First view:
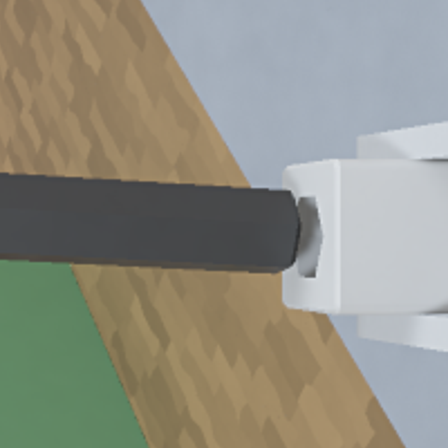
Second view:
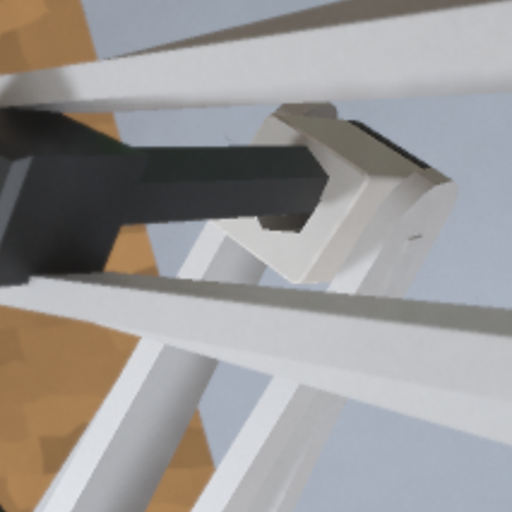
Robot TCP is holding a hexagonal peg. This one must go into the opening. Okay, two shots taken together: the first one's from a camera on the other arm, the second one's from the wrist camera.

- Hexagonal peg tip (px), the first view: x=288, y=232
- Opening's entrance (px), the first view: x=307, y=236
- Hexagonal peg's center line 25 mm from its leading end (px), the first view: x=48, y=219
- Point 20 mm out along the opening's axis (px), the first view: x=111, y=236
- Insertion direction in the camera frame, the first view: [0.99, 0.00, 0.14]
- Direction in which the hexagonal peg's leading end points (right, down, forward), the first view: [0.99, 0.05, 0.15]
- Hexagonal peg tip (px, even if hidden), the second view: x=293, y=180
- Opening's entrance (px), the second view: x=282, y=197
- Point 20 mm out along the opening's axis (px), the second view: x=196, y=196
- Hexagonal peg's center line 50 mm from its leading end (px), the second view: x=67, y=188
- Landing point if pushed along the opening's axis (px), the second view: x=297, y=181
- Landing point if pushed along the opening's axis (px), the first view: x=297, y=232

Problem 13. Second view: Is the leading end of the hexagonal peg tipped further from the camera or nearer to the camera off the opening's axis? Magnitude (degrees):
Further, 2 degrees

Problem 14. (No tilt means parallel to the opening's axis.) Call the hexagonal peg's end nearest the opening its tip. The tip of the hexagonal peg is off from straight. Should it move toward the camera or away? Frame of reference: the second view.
toward

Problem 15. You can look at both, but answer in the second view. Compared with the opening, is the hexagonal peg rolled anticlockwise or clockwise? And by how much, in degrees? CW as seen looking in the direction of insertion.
Anticlockwise, 9 degrees

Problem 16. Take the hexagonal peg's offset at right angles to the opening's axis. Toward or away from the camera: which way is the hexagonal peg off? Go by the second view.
Toward the camera

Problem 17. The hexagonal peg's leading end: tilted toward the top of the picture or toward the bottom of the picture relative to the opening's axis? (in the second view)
Up

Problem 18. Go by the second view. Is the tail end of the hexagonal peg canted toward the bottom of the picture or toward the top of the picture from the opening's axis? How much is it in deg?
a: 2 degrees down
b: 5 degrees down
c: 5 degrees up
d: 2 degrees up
a

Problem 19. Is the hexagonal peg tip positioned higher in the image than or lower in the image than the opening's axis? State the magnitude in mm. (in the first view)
Higher, 0.4 mm
